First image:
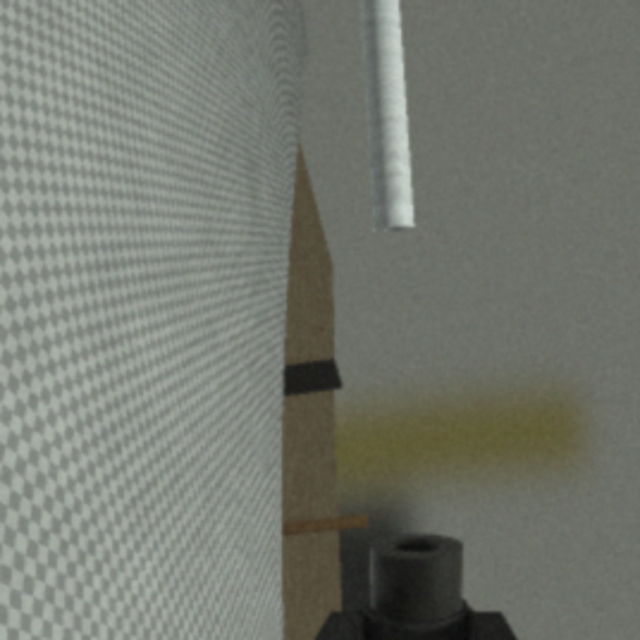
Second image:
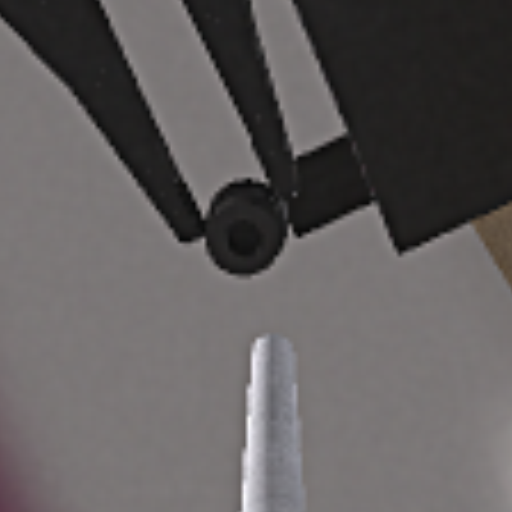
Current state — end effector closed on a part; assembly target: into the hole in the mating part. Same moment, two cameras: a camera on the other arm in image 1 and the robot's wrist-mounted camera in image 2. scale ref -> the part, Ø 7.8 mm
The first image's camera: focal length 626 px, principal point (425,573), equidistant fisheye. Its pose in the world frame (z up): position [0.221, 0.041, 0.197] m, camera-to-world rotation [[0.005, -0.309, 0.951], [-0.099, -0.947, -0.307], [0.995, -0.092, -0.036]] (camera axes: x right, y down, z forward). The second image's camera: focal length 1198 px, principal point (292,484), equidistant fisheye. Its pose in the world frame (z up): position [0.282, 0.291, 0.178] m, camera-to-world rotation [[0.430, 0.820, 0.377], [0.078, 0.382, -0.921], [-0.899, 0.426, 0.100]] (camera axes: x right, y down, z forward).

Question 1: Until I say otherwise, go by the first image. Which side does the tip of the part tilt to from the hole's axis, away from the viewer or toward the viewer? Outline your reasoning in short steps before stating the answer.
If it were straight, the part would be seen about 103° from end-on
It's seen about 100° from end-on
Its back end leans 103 - 100 = 3° toward the viewer, so its tip points away from the viewer
=> Away
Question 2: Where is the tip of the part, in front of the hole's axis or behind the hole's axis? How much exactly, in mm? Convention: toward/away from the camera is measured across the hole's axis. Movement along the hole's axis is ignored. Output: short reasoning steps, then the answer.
The first image: tip at (394,229), hole at (416,545)
The second image: tip at (273,354), hole at (243,240)
Let g be the gap along the axis, d the offset away from the first image's camera, and s the offset to the right in the first image
s ≈ -4.5 mm
In the first image it looks 62.4 mm out along the axis: 0.96 g + 0.27 d + 0.01 s = 62.4
In the second image it looks 19.8 mm out along the axis: 0.24 g + 0.73 d + 0.64 s = 19.8
Solving: g = 62.0 mm, d = 10.7 mm
=> Behind, 10.7 mm
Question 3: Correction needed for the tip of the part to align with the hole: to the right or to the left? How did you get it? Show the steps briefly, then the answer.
Tip at (394,229), hole at (416,545)
Gap along the axis ≈ 61.7 mm
Pushed straight in, it lands at (394,531)
Its miss has a component of 22.5 px to the left
Scale that way ≈ 5.04 px/mm
Offset = 22.5 / 5.04 = 4.5 mm
=> Right
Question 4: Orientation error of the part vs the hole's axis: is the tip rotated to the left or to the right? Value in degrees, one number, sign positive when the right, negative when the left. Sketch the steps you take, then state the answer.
Tip at (394,229)
50 mm back along its center line: (380,14)
If it were straight, that would be at (397,20)
The difference has a component of 16.5 px to the left
At about 4.86 px/mm, that's 16.5 / 4.86 = 3.4 mm
Its back end leans asin(3.4 / 50) = 4° that way, so its tip points to the right
=> 4
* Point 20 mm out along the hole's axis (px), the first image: (417,439)
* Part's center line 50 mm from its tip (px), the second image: (273,433)
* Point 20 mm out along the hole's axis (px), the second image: (238,261)
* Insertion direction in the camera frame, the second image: [0.02, -0.42, 0.91]
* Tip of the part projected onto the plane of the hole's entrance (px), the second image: (281,270)
